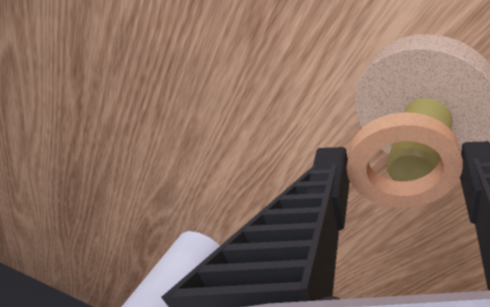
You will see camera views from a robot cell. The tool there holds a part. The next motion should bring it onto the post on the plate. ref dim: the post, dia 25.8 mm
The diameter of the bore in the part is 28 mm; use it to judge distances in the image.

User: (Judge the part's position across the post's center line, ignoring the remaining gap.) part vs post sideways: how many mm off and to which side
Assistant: 5.5 mm, left
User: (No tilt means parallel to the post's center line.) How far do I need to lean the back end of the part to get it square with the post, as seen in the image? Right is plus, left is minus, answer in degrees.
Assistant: -14°
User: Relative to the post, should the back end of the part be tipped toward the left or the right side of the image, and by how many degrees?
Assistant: Toward the left side, 14 degrees
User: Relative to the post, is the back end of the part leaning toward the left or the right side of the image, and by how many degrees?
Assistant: Toward the right side, 14 degrees
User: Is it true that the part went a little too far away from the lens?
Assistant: No
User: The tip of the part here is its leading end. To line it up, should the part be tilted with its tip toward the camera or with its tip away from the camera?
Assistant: Tilt it 4° with its tip toward the camera.
